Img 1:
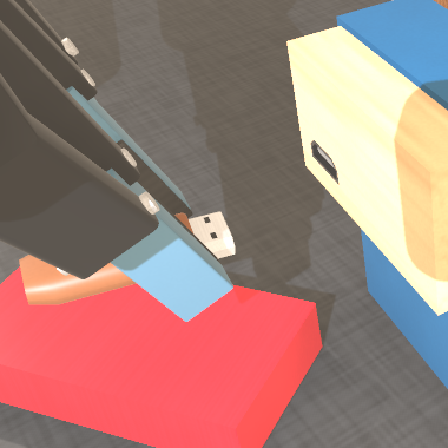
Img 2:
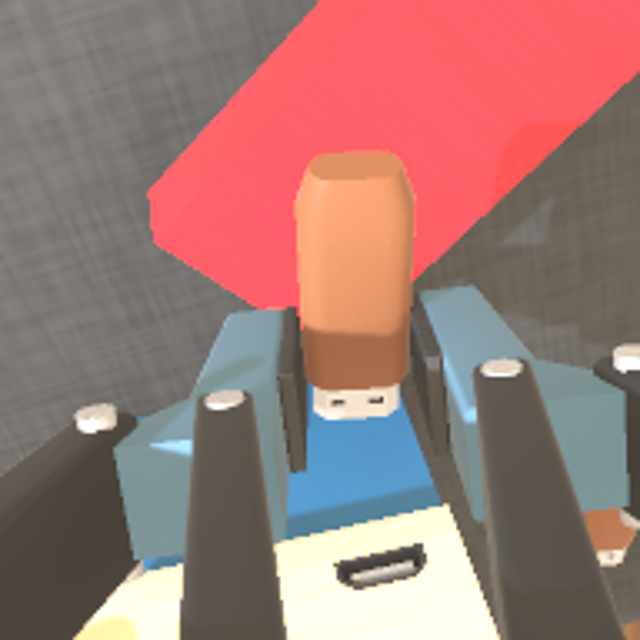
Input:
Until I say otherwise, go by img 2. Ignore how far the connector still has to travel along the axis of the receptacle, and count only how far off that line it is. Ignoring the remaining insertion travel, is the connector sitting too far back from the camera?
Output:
Yes.

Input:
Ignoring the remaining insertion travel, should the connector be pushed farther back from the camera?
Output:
No.

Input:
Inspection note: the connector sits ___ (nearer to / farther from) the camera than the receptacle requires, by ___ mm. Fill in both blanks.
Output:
Farther from, 10.8 mm

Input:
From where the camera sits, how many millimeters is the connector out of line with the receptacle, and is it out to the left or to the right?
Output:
1.2 mm, to the left

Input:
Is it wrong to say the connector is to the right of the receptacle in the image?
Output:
Yes

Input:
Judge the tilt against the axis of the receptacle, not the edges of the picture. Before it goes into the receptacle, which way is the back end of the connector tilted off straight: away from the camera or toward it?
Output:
The back end is tilted 4° toward the camera.

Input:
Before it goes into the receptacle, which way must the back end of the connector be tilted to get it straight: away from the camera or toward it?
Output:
The back end must be tilted 4° away from the camera.

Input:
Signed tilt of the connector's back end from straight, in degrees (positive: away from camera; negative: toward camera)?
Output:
-4°

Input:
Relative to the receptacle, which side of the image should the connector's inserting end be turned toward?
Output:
Right

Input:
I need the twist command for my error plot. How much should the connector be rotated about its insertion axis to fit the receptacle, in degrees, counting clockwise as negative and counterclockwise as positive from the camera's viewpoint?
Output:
8°
